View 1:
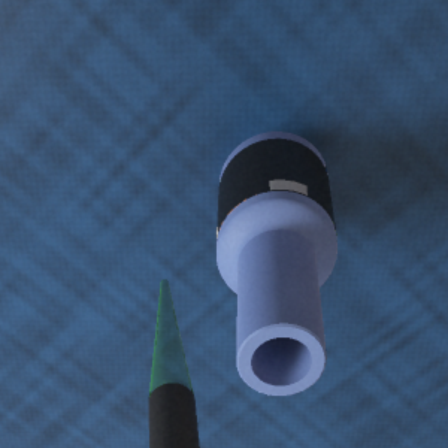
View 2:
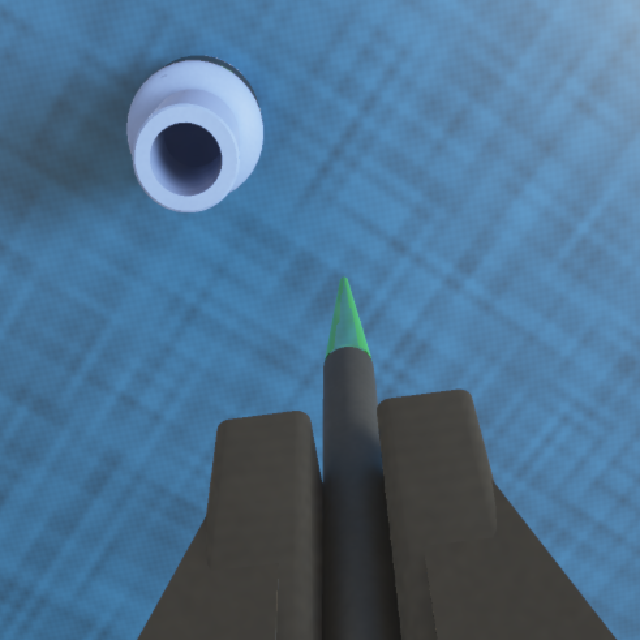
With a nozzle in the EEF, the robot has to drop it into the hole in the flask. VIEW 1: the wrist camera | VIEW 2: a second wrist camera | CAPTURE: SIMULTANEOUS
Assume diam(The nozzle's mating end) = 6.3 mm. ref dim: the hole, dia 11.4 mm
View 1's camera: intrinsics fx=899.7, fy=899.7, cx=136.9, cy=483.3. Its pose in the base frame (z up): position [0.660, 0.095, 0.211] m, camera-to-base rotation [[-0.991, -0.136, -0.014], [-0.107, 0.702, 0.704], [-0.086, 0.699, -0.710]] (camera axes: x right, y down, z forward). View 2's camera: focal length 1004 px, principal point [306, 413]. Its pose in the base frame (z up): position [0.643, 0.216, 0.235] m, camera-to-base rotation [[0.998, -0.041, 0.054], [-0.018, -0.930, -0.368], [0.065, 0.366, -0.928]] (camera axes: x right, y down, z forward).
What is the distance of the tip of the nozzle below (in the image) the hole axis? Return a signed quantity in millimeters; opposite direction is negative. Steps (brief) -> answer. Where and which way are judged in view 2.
Leading end at [343, 280], hole at [186, 159]
Gap along the axis ≈ 7.8 mm
Pushed straight in, it lands at [339, 269]
Its miss has a component of 111.6 px toward the bottom of the picture
Scale that way ≈ 6.21 px/mm
Offset = 111.6 / 6.21 = 18.0 mm
Final answer: 18.0
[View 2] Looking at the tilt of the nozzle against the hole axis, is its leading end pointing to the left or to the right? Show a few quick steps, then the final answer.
Leading end at [343, 280]
50 mm back along its center line: [351, 424]
If it were straight, that would be at [388, 389]
The difference has a component of 35.6 px to the left
At about 8.82 px/mm, that's 35.6 / 8.82 = 4.0 mm
Its back end leans asin(4.0 / 50) = 5° that way, so its leading end points to the right
Final answer: right
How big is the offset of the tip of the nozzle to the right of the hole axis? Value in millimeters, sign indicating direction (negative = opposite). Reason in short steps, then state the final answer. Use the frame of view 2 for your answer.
Leading end at [343, 280], hole at [186, 159]
Gap along the axis ≈ 7.8 mm
Pushed straight in, it lands at [339, 269]
Its miss has a component of 151.3 px to the right
Scale that way ≈ 6.2 px/mm
Offset = 151.3 / 6.2 = 24.4 mm
Final answer: 24.4
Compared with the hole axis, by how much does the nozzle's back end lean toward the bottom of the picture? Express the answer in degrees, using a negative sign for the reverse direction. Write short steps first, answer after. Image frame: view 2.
Leading end at [343, 280]
50 mm back along its center line: [351, 424]
If it were straight, that would be at [388, 389]
The difference has a component of 35.6 px toward the bottom of the picture
At about 8.27 px/mm, that's 35.6 / 8.27 = 4.3 mm
Its back end leans asin(4.3 / 50) = 5° that way, so its leading end points toward the top of the picture
Final answer: 5
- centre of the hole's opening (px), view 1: [281, 362]
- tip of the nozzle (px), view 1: [164, 282]
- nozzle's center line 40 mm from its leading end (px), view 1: [173, 425]
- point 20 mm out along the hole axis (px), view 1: [284, 432]
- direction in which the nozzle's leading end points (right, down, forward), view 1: [-0.01, -0.65, 0.76]
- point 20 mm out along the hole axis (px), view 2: [179, 178]
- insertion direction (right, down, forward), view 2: [-0.06, -0.37, 0.93]
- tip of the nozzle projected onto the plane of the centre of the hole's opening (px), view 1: [167, 258]
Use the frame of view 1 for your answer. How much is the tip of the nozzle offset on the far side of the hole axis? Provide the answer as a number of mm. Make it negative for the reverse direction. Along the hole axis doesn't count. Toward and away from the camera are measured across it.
-21.9
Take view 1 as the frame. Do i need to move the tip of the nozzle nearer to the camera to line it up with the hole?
no
